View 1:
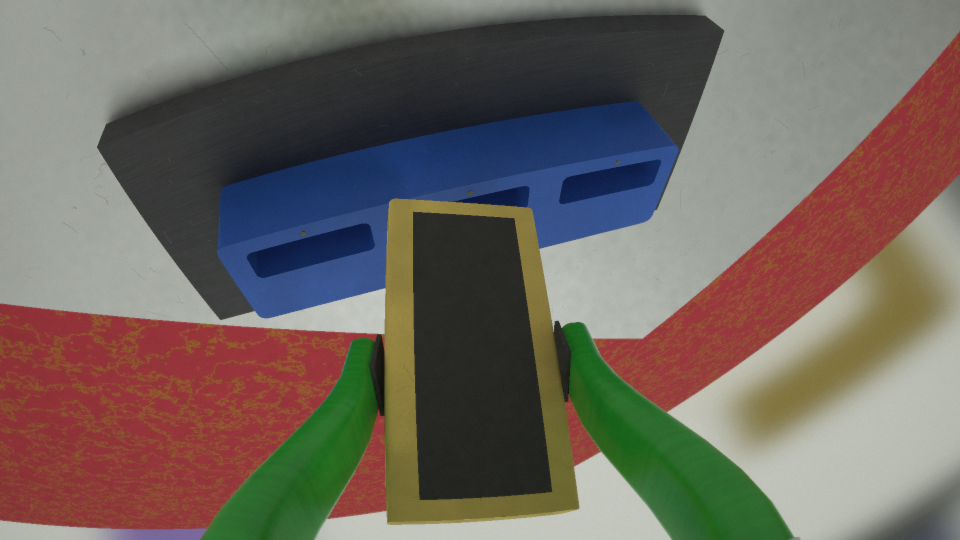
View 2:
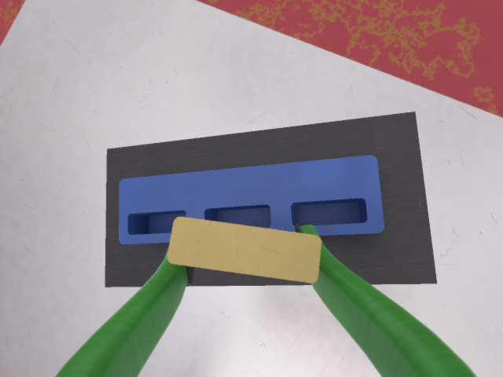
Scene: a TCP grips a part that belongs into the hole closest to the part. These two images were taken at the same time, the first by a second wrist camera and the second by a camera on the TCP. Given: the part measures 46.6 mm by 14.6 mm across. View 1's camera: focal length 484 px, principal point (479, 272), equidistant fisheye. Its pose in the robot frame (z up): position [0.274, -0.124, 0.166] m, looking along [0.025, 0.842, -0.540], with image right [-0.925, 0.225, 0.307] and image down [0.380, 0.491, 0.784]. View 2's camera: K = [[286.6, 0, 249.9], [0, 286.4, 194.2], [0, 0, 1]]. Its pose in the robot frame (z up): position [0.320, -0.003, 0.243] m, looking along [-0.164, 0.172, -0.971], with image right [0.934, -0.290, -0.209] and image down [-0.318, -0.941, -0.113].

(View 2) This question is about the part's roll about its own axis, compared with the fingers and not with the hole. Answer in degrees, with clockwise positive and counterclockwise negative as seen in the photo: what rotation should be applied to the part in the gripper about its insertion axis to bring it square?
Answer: -12°

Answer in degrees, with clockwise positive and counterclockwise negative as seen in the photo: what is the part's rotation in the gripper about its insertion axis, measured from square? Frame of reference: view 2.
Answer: +12°

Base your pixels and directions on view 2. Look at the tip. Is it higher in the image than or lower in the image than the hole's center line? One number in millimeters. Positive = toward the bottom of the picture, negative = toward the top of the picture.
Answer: +19

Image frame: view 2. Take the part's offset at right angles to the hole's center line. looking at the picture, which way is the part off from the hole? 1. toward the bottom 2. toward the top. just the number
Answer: 1

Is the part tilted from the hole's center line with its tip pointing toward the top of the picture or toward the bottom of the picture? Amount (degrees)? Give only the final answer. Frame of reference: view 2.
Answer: 3° down

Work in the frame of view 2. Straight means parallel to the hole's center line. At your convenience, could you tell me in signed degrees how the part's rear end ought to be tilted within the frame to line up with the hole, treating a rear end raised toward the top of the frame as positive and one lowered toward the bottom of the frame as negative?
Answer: -3°

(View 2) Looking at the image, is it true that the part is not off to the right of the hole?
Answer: No

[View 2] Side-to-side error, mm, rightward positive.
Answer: 10 mm

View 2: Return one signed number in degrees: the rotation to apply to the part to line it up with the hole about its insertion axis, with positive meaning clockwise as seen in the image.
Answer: -10

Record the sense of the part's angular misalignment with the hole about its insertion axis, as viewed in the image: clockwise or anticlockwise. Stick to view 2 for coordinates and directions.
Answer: clockwise

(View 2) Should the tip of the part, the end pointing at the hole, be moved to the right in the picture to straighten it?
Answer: Yes

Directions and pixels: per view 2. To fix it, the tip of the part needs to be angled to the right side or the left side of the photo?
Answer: It needs to be angled to the right side.
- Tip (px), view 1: (459, 217)
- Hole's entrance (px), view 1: (470, 212)
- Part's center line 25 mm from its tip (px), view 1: (464, 282)
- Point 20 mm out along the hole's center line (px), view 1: (486, 251)
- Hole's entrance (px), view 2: (236, 217)
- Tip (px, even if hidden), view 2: (244, 246)
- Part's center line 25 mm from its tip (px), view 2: (244, 247)
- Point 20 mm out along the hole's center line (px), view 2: (228, 216)
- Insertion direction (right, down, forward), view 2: [0.21, 0.11, 0.97]
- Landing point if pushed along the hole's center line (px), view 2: (250, 245)
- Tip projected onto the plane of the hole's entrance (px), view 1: (445, 181)
